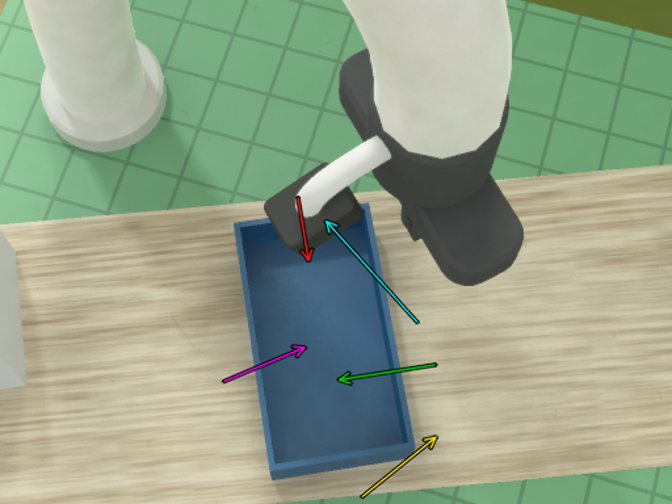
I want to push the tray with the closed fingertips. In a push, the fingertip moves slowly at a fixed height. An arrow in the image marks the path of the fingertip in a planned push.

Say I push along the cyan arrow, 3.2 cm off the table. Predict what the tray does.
It slides, and turns counterclockwise by about 15° (seen from above).
